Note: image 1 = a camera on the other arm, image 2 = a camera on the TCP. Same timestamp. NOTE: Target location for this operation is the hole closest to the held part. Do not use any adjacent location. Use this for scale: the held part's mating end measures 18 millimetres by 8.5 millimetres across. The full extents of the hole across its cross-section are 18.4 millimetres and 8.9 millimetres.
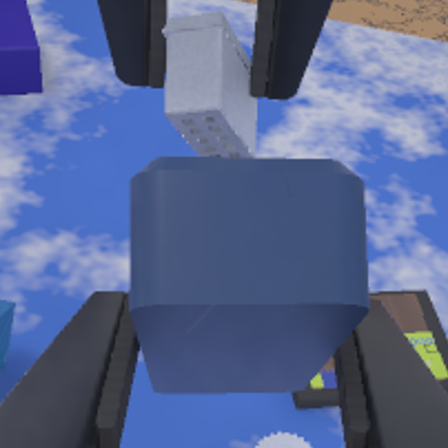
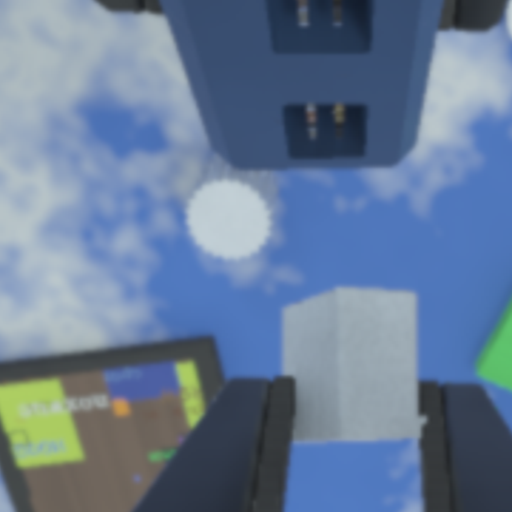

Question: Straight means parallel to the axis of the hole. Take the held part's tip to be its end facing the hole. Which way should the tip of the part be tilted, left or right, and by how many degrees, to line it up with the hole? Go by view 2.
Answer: Left, 2 degrees

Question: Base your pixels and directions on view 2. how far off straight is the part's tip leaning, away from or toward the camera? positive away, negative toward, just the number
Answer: -3°

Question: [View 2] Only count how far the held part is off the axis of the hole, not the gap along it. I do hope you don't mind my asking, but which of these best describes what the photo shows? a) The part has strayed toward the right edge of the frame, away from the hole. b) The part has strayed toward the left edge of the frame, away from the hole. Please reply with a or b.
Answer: a

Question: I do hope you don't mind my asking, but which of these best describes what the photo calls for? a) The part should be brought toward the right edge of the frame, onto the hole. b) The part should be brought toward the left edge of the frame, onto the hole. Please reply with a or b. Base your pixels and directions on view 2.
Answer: b

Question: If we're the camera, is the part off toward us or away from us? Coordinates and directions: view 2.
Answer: toward us

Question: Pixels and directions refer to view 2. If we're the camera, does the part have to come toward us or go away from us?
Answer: away from us
